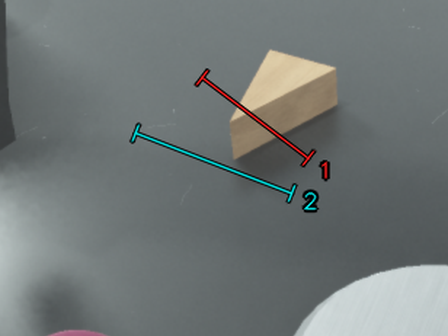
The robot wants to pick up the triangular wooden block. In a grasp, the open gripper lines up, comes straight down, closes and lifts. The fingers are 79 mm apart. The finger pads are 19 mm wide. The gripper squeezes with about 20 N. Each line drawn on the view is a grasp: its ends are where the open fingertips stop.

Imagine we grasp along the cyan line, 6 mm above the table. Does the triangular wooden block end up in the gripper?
No.
